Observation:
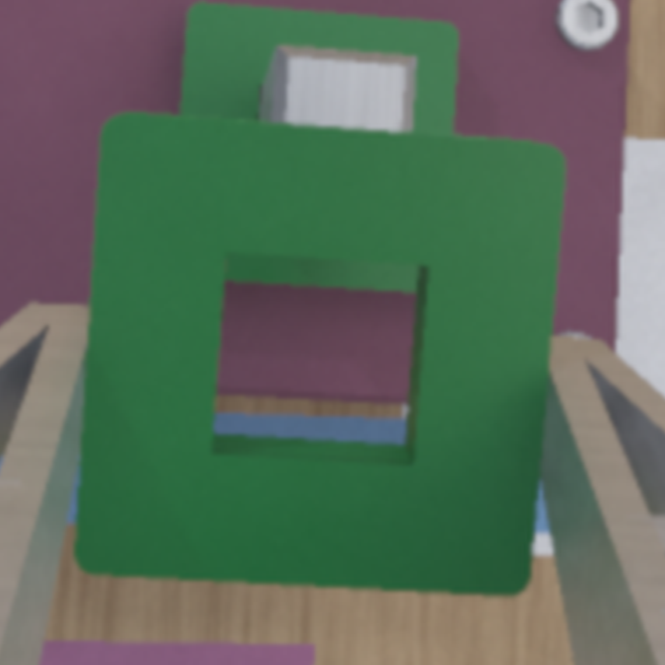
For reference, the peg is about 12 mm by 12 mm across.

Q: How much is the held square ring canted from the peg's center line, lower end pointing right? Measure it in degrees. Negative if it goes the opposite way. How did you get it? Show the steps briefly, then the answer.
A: Lower end at (316, 343)
10 mm back along its center line: (324, 379)
If it were straight, that would be at (332, 353)
The difference has a component of 7.2 px left
At about 17.33 px/mm, that's 7.2 / 17.33 = 0.4 mm
Its top leans asin(0.4 / 10) = 2° that way, so its lower end points right
Answer: 2
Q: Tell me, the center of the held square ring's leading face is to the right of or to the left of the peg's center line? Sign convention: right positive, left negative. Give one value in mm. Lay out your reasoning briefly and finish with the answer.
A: Lower end at (316, 343), peg at (343, 118)
Gap along the axis ≈ 22.5 mm
Pushed straight on, it lands at (291, 328)
Its miss has a component of 52.1 px left
Scale that way ≈ 11.97 px/mm
Offset = 52.1 / 11.97 = 4.4 mm
Answer: -4.4
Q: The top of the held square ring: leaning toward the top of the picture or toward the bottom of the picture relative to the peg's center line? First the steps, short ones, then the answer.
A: Lower end at (316, 343)
10 mm back along its center line: (324, 379)
If it were straight, that would be at (332, 353)
The difference has a component of 25.5 px toward the bottom of the picture
At about 17.59 px/mm, that's 25.5 / 17.59 = 1.4 mm
Its top leans asin(1.4 / 10) = 8° that way, so its lower end points toward the top of the picture
Answer: Down
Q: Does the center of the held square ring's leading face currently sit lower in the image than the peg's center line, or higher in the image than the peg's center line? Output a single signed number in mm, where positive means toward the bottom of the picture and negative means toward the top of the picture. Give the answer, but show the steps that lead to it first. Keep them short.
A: Lower end at (316, 343), peg at (343, 118)
Gap along the axis ≈ 22.5 mm
Pushed straight on, it lands at (291, 328)
Its miss has a component of 209.6 px toward the bottom of the picture
Scale that way ≈ 12.03 px/mm
Offset = 209.6 / 12.03 = 17.4 mm
Answer: 17.4
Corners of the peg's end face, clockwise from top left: (289, 56), (404, 65), (398, 181), (282, 172)
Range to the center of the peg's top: 10.8 cm
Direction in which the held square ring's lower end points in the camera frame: [-0.05, -0.06, 1.00]
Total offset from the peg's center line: 18.0 mm
